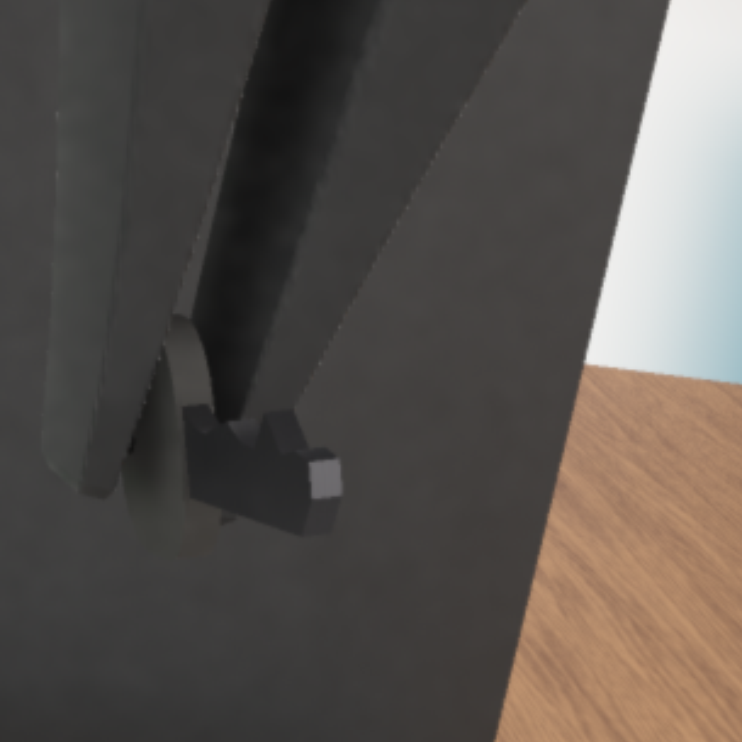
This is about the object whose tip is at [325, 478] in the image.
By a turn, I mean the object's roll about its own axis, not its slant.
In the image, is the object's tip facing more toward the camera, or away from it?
toward
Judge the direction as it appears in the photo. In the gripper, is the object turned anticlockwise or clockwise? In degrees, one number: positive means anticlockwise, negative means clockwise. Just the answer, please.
19.8
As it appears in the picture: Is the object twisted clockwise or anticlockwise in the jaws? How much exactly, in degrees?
19.8 degrees anticlockwise
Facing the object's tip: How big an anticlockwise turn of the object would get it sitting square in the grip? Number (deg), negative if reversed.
-19.8
